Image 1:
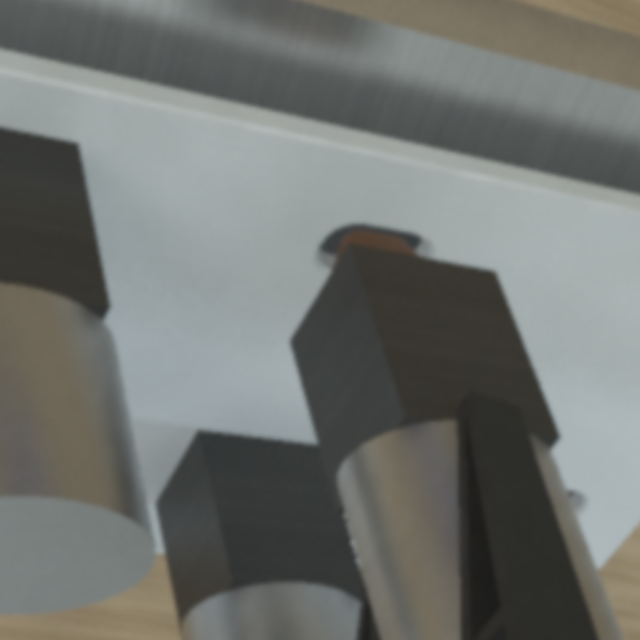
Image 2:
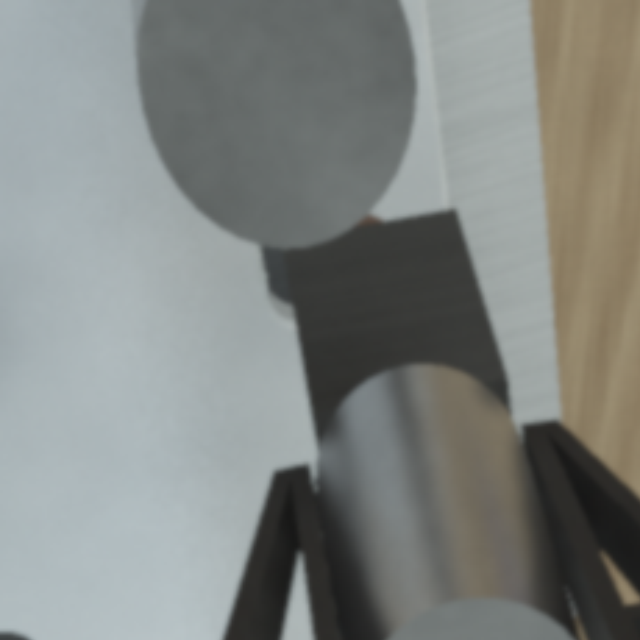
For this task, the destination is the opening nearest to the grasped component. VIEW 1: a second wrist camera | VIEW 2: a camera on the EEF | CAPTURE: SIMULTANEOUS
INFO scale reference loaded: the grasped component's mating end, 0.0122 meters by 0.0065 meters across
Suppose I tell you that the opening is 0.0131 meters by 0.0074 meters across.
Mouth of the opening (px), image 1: [375, 255]
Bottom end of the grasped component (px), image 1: [372, 246]
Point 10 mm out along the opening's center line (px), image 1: [397, 322]
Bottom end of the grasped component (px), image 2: [367, 249]
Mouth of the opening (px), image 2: [305, 268]
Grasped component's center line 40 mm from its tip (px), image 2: [442, 573]
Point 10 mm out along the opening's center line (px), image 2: [318, 335]
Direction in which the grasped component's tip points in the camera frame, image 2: [-0.08, -0.63, 0.77]
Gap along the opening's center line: 5 mm
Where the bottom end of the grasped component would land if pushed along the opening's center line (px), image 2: [359, 216]
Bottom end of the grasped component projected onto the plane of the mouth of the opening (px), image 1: [361, 212]
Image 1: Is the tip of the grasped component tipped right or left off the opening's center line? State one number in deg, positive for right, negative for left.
0
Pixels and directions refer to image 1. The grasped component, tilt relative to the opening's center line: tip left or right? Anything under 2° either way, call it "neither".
neither
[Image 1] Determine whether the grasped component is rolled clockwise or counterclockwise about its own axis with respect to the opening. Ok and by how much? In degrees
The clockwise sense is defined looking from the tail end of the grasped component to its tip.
0°
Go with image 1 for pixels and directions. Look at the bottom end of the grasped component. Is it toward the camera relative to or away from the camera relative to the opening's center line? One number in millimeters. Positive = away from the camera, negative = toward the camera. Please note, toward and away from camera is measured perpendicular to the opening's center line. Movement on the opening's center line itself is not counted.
-7
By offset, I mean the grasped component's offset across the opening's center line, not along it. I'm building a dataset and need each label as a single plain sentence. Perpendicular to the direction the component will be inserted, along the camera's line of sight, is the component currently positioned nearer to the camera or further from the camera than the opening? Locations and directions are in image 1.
It is positioned nearer to the camera.
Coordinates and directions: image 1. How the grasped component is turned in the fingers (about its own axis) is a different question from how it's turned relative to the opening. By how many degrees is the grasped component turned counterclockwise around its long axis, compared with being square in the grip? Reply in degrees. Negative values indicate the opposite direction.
0
